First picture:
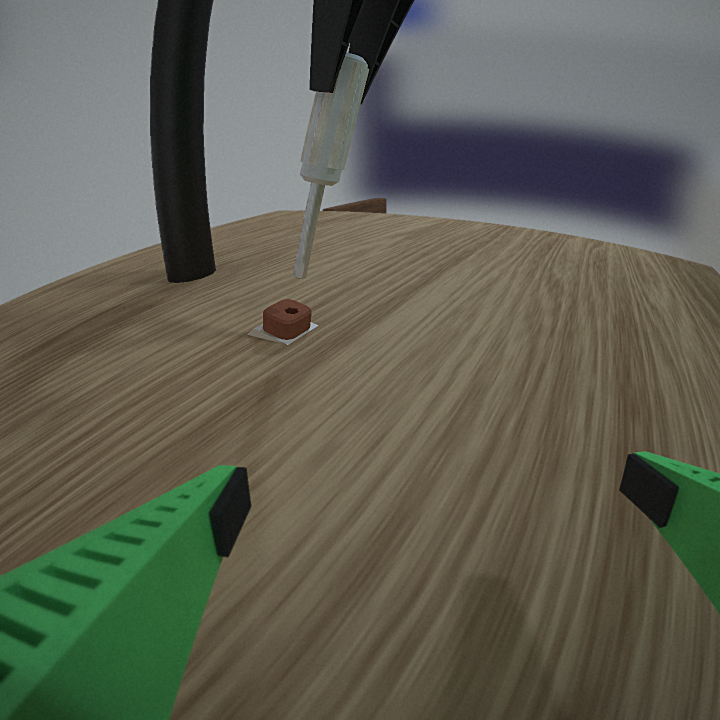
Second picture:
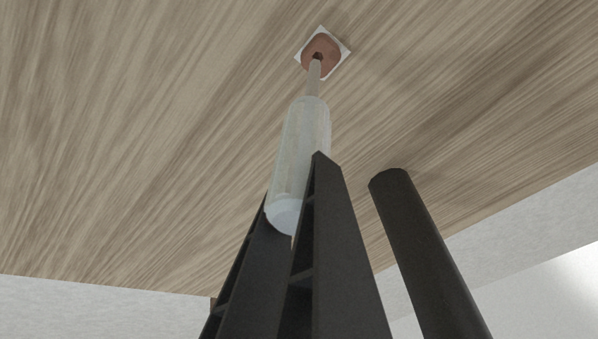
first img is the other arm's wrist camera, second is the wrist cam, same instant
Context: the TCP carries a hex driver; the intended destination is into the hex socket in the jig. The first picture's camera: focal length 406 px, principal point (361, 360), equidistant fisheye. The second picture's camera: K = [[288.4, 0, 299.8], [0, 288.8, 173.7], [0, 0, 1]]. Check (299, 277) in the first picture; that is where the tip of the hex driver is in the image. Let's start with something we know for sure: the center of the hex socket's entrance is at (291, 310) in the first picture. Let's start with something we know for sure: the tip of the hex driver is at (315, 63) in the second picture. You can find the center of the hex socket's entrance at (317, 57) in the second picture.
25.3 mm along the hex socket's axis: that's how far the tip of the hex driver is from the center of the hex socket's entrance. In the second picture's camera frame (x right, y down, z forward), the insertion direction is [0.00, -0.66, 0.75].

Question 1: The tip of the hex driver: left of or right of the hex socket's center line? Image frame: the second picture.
Left
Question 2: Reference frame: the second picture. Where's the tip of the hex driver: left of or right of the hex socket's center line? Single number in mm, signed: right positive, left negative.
-2
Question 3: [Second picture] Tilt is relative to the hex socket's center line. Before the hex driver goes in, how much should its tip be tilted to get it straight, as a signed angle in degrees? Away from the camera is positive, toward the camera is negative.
+4°
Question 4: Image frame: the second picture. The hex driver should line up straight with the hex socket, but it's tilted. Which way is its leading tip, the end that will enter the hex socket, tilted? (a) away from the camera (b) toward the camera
b
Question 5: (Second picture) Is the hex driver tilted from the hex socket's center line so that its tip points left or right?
Right
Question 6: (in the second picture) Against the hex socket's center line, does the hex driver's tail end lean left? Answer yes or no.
Yes
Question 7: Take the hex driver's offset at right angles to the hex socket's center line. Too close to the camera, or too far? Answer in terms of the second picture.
Too close.
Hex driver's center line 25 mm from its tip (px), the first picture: (307, 236)
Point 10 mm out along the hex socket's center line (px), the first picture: (292, 296)
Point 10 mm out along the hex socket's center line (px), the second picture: (318, 62)
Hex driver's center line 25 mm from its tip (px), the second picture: (313, 81)
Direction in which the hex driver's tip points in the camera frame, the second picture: [0.10, -0.72, 0.69]
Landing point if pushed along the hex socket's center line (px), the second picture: (314, 51)
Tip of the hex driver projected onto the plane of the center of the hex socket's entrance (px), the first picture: (296, 314)
